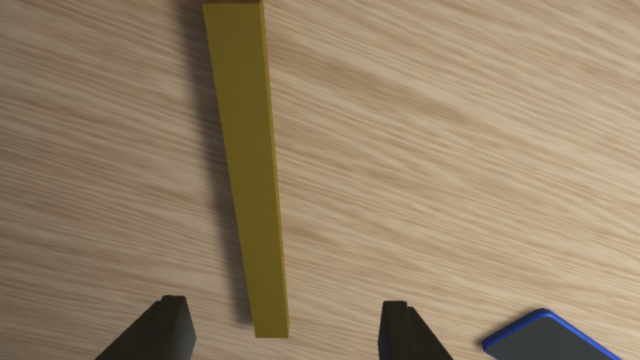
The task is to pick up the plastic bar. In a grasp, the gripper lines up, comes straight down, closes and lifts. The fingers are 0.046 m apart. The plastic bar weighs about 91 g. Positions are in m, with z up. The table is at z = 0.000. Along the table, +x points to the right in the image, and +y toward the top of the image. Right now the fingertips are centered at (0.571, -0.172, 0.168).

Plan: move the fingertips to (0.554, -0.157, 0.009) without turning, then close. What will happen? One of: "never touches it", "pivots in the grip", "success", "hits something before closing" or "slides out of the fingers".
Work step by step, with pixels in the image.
Open fingertips: (237, 44) and (324, 45)
Their height above the table: 0.009 m
Way in: a finger hits the plastic bar at (227, 62).
Answer: hits something before closing
